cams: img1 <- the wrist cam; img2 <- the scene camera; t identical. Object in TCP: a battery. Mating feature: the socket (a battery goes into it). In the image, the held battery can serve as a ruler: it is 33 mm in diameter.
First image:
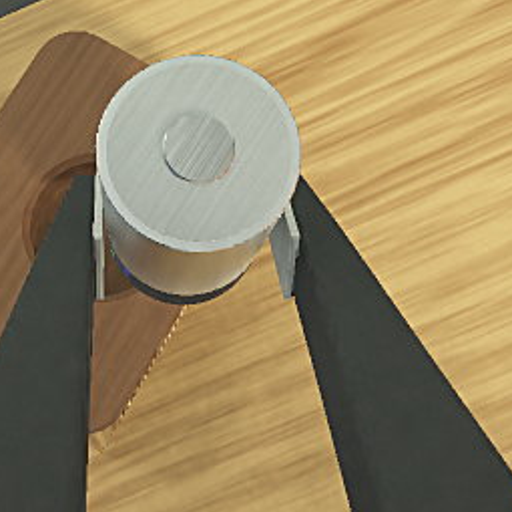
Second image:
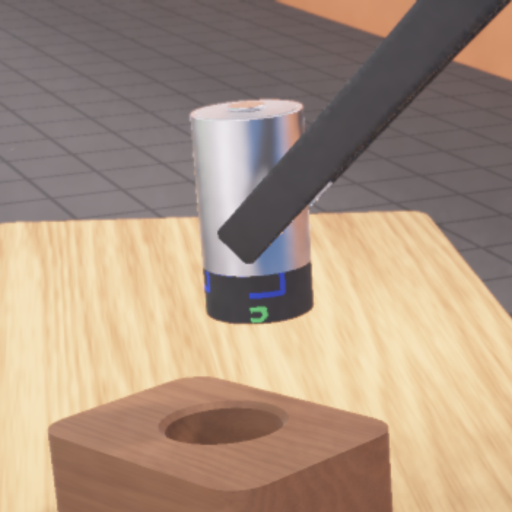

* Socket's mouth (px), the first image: (98, 226)
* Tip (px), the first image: (182, 231)
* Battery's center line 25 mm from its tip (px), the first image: (187, 204)
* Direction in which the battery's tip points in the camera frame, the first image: [0.03, 0.22, 0.97]
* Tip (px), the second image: (260, 309)
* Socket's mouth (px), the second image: (223, 421)
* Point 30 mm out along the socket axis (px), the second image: (215, 326)
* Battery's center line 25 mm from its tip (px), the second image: (254, 229)
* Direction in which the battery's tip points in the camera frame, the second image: [0.08, 0.94, 0.34]
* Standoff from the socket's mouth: 3.0 cm
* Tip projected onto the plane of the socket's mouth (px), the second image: (267, 401)
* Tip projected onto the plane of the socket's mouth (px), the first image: (174, 258)
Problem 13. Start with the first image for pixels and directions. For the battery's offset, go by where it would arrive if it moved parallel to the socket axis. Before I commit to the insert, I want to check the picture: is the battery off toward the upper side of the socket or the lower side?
It's off toward the lower side in the picture.
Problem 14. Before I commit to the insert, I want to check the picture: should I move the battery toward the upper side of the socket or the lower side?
Move it toward the upper side in the picture.
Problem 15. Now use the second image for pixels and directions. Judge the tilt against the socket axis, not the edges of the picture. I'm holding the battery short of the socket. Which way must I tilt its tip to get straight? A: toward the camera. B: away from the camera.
A
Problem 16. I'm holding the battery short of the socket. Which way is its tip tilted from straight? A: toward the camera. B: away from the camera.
B
